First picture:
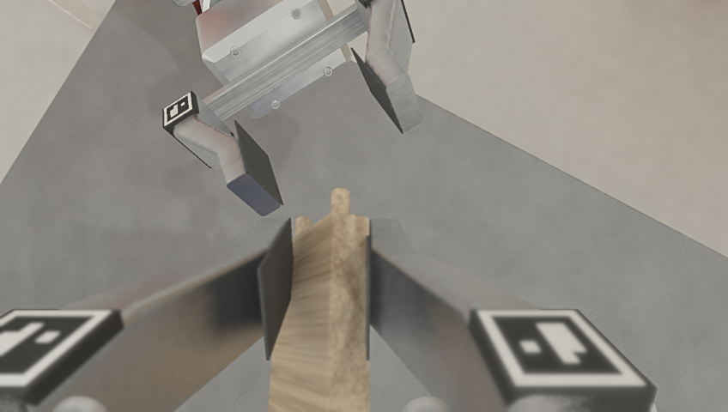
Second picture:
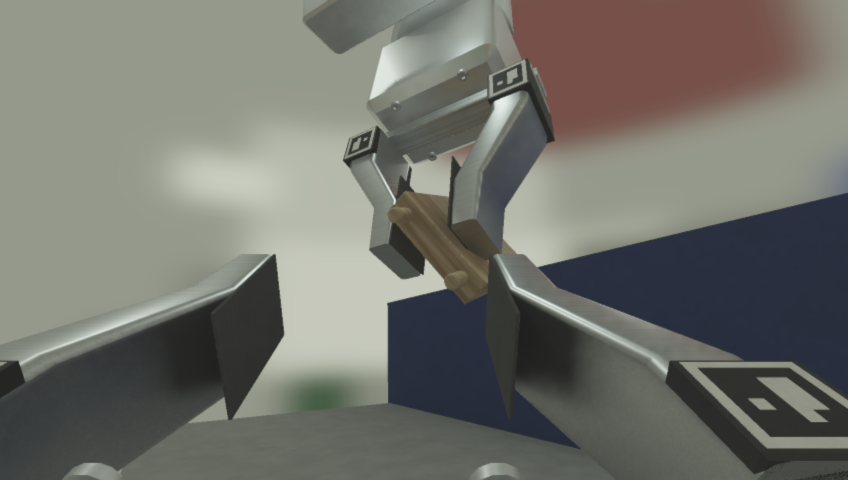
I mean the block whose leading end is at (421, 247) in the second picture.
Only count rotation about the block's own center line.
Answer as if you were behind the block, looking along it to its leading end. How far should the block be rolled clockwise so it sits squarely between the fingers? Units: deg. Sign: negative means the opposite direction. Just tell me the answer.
-30
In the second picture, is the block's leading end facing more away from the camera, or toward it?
toward
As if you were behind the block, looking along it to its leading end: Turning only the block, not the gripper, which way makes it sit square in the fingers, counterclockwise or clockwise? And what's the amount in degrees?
30° counterclockwise
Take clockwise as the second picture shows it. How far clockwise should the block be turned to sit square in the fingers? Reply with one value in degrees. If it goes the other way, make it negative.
+30
